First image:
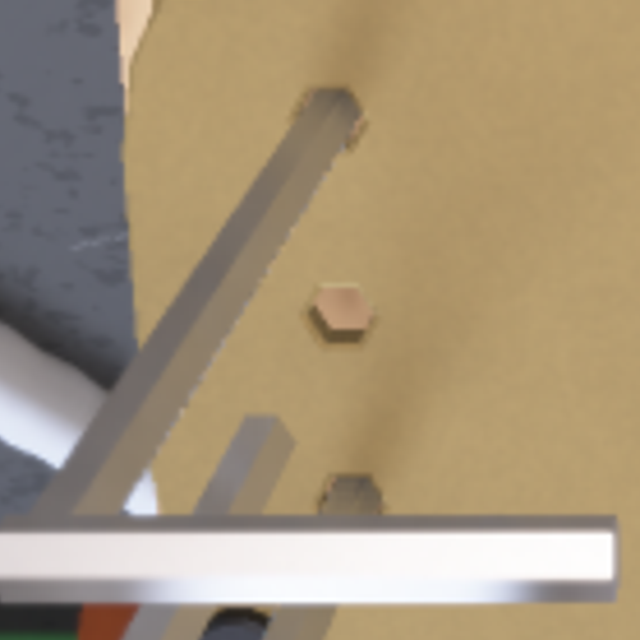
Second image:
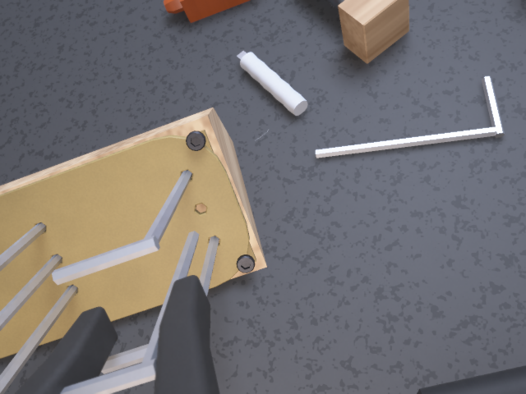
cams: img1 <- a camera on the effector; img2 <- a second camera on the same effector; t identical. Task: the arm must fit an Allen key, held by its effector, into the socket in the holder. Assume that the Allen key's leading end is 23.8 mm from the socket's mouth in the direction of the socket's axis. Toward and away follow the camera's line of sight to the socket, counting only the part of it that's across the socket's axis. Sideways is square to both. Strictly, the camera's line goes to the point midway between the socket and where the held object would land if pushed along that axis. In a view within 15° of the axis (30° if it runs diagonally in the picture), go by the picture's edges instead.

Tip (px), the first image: (264, 441)
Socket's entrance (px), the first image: (339, 317)
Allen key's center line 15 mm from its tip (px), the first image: (209, 546)
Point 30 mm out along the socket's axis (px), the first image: (242, 504)
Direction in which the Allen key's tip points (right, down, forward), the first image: [-0.01, -0.27, 0.96]
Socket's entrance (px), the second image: (200, 209)
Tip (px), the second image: (193, 235)
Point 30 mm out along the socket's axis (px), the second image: (189, 239)
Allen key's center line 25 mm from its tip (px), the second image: (182, 270)
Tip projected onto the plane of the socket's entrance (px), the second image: (201, 212)
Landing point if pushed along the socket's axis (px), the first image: (339, 299)

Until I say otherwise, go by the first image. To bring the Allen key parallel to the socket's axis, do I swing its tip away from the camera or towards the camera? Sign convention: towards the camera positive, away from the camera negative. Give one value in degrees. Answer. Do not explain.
1

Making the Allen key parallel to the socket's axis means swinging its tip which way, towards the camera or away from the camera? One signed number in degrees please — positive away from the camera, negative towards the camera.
-1

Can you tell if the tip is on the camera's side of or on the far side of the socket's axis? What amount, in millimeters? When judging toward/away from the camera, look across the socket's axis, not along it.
1.1 mm to the camera's side

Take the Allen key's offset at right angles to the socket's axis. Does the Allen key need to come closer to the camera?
No.

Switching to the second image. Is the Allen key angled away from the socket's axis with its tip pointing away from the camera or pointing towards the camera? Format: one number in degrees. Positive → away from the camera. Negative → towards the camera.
-1

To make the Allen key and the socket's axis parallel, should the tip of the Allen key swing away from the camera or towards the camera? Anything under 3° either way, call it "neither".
neither
